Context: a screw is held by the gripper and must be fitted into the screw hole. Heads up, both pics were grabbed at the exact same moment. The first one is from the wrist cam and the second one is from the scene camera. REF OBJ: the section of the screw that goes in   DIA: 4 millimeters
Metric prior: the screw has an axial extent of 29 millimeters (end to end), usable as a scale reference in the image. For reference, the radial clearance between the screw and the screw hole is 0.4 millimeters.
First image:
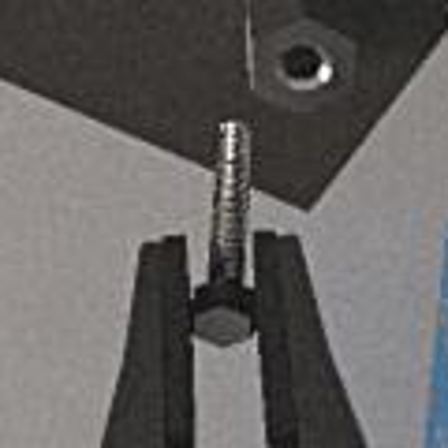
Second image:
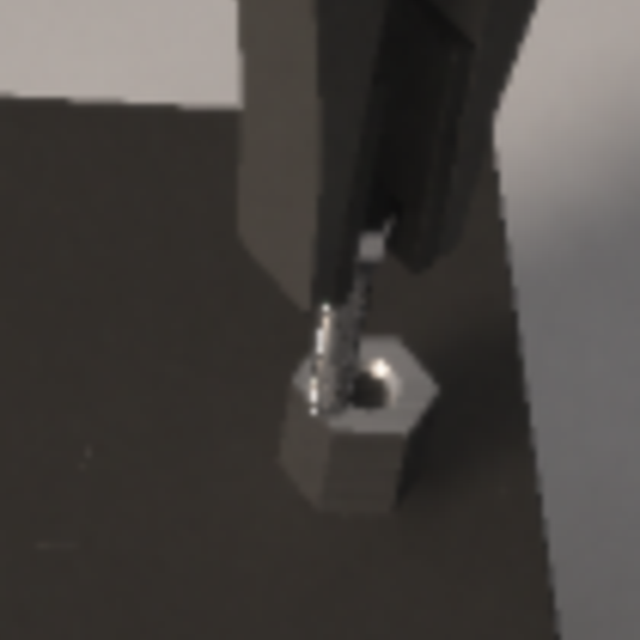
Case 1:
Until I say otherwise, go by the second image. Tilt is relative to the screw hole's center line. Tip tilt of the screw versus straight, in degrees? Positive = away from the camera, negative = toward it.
+8°
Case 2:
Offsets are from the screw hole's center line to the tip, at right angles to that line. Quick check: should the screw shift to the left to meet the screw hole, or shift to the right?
It should shift to the right.
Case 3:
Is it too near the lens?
Yes
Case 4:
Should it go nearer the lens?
No
